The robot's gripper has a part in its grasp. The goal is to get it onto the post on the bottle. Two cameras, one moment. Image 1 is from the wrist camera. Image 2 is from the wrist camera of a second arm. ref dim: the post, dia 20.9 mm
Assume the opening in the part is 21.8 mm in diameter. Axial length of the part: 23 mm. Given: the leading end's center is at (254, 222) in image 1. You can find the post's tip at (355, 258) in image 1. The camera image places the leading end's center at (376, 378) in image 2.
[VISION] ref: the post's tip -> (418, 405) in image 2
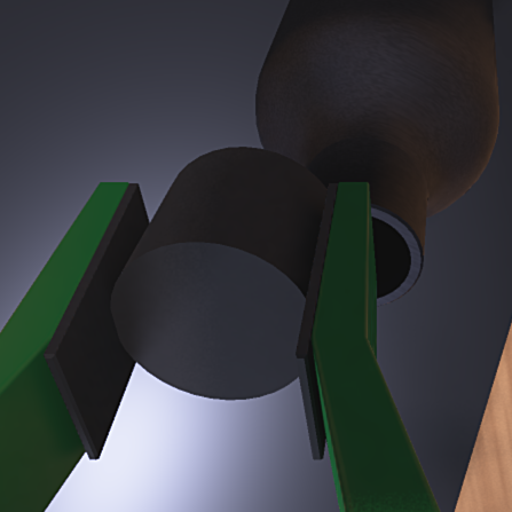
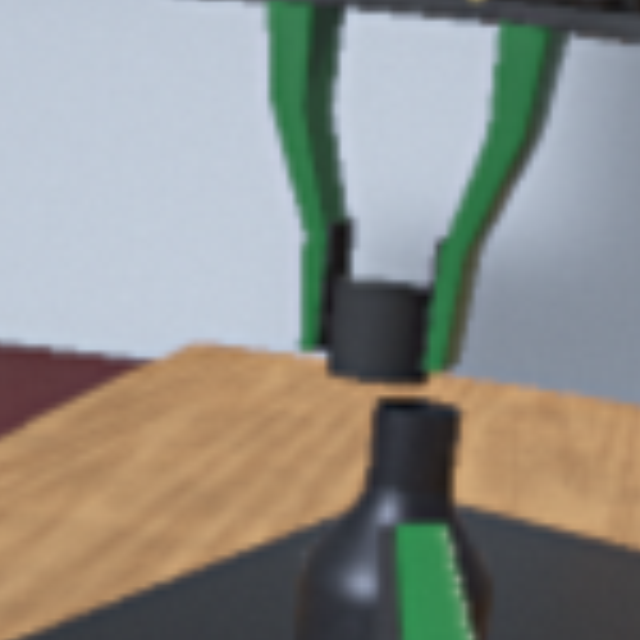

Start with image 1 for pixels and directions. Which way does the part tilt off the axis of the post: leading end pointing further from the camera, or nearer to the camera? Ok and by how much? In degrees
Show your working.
If it were straight, the part would be seen about 38° from end-on
It's seen about 36° from end-on
Its tail end leans 38 - 36 = 2° nearer to the camera, so its leading end points further from the camera
=> further, 2°

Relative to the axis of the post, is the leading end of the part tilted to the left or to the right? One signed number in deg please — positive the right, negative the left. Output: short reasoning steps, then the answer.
Leading end at (254, 222)
20 mm back along its center line: (220, 310)
If it were straight, that would be at (224, 316)
The difference has a component of 4.7 px to the left
At about 8.21 px/mm, that's 4.7 / 8.21 = 0.6 mm
Its tail end leans asin(0.6 / 20) = 2° that way, so its leading end points to the right
=> 2

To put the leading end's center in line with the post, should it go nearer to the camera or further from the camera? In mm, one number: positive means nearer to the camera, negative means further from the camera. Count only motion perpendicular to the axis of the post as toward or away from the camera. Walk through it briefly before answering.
Image 1: leading end at (254, 222), post at (355, 258)
Image 2: leading end at (376, 378), post at (418, 405)
Let g be the gap along the axis, d the offset away from image 1's camera, and s the offset to the right in image 1
s ≈ -15.5 mm
In image 1 it looks -2.9 mm out along the axis: 0.63 g + 0.77 d + 0.07 s = -2.9
In image 2 it looks 5.2 mm out along the axis: 0.98 g - 0.17 d - 0.1 s = 5.2
Solving: g = 2.9 mm, d = -4.7 mm
=> -4.7

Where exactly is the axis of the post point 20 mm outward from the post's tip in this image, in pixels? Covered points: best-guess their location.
(340, 351)

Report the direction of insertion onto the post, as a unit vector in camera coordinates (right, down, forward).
[0.01, -0.61, 0.79]

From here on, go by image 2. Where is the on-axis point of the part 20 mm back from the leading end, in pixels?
(386, 295)

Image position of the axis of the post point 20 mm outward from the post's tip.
(429, 320)

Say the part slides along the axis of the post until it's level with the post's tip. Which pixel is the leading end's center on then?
(375, 390)

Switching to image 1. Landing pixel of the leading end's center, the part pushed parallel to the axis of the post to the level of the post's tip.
(258, 210)
